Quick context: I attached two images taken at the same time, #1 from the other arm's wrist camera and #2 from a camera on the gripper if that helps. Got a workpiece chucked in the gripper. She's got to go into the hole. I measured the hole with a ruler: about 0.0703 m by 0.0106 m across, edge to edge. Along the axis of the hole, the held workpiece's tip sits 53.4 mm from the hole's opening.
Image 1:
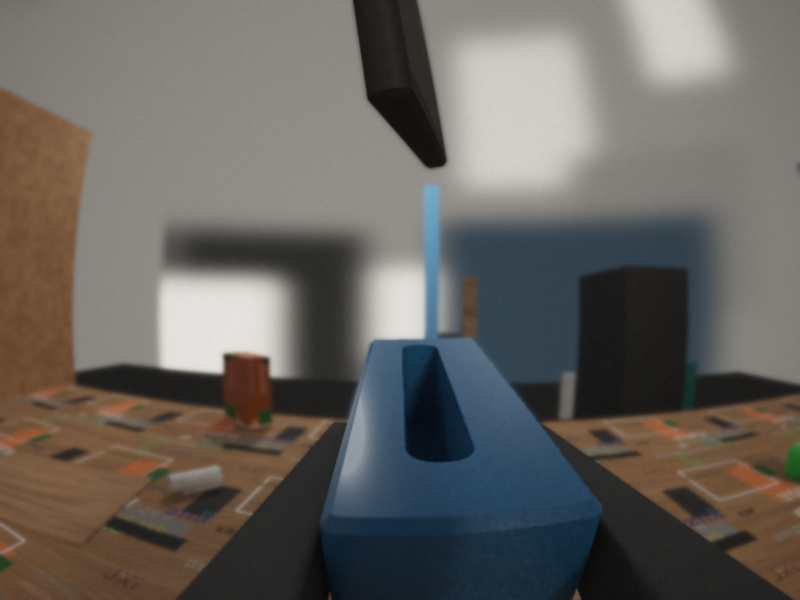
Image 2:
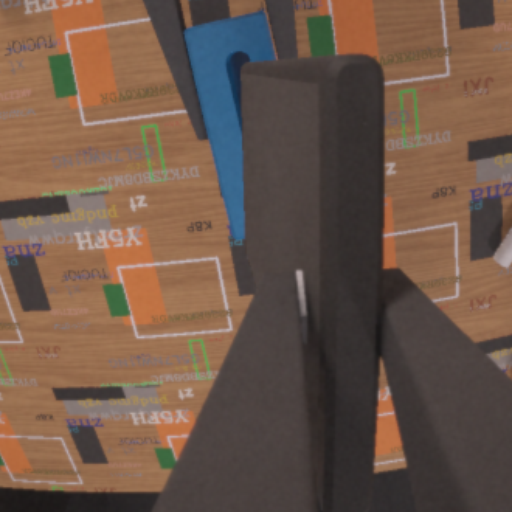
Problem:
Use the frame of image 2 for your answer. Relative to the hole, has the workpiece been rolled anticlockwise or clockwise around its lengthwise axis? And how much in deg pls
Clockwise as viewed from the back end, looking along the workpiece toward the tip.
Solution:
Clockwise, 12°

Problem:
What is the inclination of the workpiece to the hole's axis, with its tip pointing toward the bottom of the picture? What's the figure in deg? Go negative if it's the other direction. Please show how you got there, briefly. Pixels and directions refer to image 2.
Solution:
Tip at (253, 160)
50 mm back along its center line: (270, 189)
If it were straight, that would be at (247, 195)
The difference has a component of 5.5 px toward the top of the picture
At about 3.72 px/mm, that's 5.5 / 3.72 = 1.5 mm
Its back end leans asin(1.5 / 50) = 2° that way, so its tip points toward the bottom of the picture
Answer: 2

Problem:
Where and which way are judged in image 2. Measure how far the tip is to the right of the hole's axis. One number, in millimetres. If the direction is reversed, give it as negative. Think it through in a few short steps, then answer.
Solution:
Tip at (253, 160), hole at (254, 132)
Gap along the axis ≈ 53.4 mm
Pushed straight in, it lands at (256, 138)
Its miss has a component of 2.8 px to the right
Scale that way ≈ 2.35 px/mm
Offset = 2.8 / 2.35 = 1.2 mm
Answer: 1.2

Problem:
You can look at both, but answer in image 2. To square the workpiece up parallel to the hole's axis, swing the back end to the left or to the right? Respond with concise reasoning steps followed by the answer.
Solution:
Tip at (253, 160)
50 mm back along its center line: (270, 189)
If it were straight, that would be at (247, 195)
The difference has a component of 23.5 px to the right
At about 3.84 px/mm, that's 23.5 / 3.84 = 6.1 mm
Its back end leans asin(6.1 / 50) = 7° that way, so its tip points to the left
Answer: Left

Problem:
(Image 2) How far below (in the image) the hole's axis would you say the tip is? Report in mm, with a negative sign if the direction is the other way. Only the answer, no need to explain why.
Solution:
2.4
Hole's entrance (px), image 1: (426, 382)
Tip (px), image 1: (421, 145)
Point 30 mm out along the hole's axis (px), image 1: (426, 248)
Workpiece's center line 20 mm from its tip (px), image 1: (408, 66)
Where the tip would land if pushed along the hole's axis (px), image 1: (423, 378)
